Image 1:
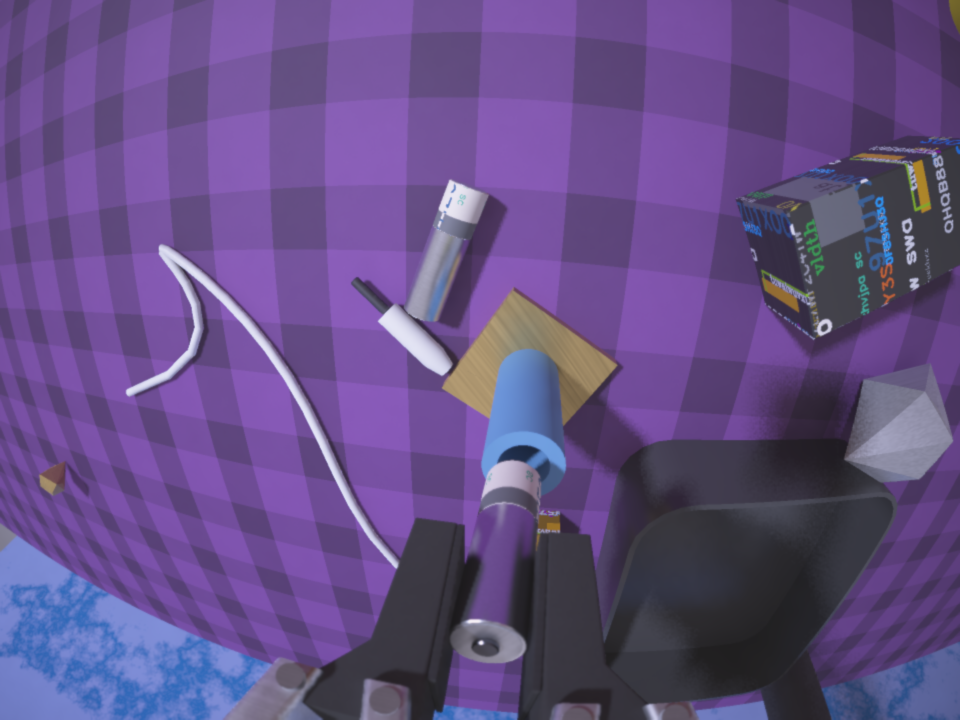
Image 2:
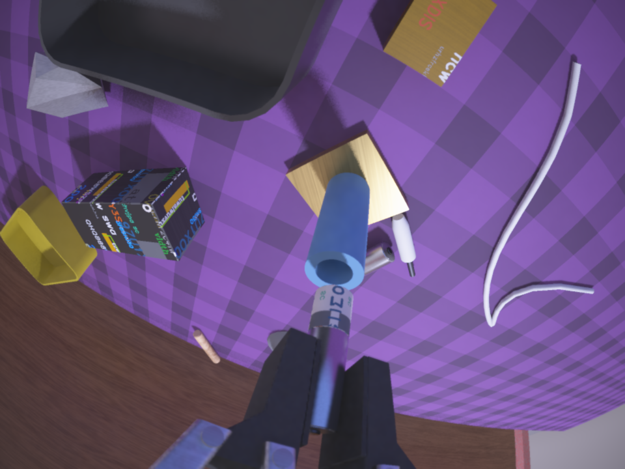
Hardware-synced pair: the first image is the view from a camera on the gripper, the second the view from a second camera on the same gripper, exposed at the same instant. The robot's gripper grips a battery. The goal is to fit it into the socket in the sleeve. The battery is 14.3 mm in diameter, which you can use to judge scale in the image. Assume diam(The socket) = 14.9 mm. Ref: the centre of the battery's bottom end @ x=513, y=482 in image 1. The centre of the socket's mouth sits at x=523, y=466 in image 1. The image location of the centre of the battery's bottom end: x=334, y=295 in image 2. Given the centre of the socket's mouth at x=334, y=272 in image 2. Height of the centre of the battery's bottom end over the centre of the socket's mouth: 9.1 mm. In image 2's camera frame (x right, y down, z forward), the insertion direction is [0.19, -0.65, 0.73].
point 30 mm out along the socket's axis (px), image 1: x=518, y=545
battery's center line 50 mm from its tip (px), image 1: x=486, y=644
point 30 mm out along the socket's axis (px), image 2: x=321, y=340
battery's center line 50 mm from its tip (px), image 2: x=312, y=429
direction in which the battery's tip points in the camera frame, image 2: [0.16, -0.69, 0.70]
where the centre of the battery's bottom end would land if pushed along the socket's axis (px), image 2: x=337, y=277
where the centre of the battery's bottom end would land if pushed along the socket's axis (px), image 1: x=515, y=461

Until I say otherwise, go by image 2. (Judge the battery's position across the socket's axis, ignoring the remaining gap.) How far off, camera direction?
2 mm too far from the camera.

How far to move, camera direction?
2 mm toward the camera.

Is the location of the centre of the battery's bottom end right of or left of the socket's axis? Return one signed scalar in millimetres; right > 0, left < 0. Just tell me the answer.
2

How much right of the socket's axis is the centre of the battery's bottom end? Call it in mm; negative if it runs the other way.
2

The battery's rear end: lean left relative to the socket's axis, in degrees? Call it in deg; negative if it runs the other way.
-1

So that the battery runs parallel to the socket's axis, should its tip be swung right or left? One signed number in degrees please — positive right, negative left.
1

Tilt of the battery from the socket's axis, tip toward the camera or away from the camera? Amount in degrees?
toward, 3 deg

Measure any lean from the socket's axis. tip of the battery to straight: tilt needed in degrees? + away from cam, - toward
+3°

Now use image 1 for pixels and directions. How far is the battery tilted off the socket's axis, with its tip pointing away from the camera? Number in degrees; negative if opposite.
2

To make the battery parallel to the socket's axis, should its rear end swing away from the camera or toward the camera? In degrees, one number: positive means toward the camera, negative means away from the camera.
-2

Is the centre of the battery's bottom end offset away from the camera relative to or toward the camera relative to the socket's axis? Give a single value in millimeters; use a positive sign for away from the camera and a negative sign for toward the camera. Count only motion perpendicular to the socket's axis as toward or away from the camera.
-2

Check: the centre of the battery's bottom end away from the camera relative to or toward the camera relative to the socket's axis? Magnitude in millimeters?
toward, 2 mm
